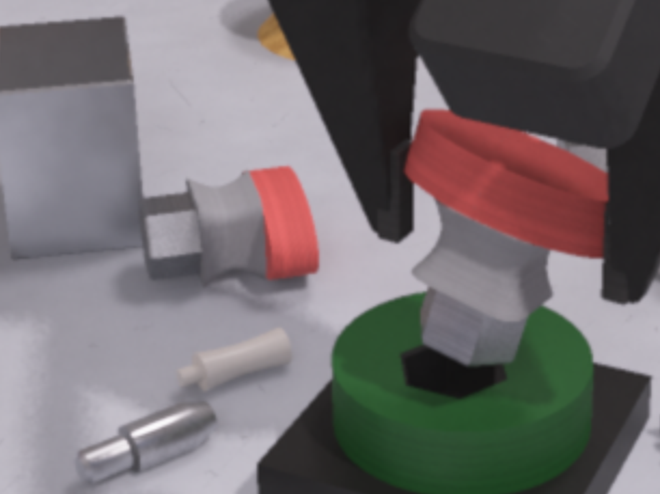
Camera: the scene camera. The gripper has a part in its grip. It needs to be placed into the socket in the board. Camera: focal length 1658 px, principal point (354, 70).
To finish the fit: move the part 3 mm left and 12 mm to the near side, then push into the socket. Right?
No. That move goes the wrong way. Tilt the part's rear end 15° left and 5° to the near side, pivoting on its lower end. Twist it 4° counterclockwise, as seen from its rear end. Move the part 3 mm left and 12 mm to the far side. Then slide it straight in.
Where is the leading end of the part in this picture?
(464, 340)
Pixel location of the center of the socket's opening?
(452, 366)
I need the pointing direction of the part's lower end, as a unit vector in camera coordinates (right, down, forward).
[-0.25, 0.92, 0.32]
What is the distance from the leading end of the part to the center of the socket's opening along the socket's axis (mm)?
15
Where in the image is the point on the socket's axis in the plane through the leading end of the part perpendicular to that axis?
(453, 313)
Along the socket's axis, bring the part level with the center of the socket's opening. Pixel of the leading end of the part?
(464, 394)
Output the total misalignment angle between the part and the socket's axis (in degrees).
16
